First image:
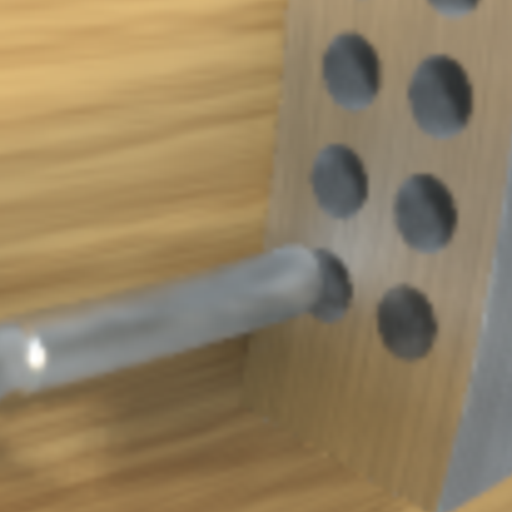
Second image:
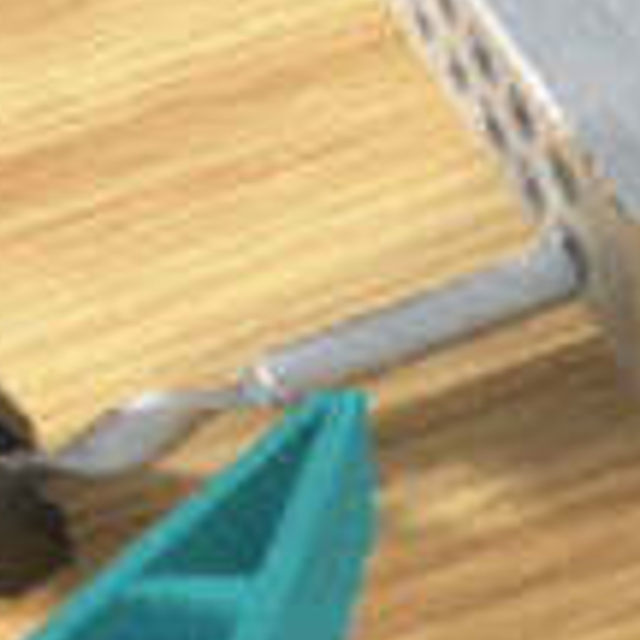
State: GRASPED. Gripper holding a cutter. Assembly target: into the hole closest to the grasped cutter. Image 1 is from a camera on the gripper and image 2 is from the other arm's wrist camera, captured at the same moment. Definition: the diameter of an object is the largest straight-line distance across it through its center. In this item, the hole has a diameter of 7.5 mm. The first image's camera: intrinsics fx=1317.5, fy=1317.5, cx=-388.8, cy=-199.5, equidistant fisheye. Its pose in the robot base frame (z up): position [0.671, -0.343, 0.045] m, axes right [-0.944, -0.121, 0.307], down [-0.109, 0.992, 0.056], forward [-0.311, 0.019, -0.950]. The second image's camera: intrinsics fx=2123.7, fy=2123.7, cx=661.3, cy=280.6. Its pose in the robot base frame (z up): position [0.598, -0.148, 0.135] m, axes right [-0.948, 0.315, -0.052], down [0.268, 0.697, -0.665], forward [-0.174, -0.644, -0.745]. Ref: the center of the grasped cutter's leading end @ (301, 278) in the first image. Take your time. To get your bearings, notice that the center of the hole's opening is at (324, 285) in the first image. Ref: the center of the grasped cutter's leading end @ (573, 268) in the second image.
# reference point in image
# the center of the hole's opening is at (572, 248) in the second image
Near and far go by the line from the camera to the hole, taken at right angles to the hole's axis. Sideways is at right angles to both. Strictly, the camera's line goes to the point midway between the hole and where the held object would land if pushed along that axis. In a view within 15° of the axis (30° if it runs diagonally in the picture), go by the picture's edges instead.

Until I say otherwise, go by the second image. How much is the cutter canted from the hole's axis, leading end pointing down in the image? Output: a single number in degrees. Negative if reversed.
1
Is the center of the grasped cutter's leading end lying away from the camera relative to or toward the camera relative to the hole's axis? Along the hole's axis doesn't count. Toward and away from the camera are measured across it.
Away
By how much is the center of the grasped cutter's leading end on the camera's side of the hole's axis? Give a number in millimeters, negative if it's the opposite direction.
-2.2
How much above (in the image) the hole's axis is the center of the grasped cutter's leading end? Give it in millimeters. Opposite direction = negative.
-2.1
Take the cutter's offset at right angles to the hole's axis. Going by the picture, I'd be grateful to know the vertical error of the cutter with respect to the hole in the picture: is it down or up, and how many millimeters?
Down, 2.1 mm
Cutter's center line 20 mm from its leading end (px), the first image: (152, 321)
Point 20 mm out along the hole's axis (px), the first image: (176, 338)
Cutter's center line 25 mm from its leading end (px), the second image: (359, 349)
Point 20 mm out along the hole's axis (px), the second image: (402, 315)
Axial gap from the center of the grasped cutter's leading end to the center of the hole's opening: 0.2 mm
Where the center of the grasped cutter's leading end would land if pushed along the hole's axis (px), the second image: (575, 267)
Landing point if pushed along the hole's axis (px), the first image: (302, 277)
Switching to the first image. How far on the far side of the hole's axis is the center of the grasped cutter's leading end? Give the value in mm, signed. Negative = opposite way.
2.6
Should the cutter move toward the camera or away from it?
toward
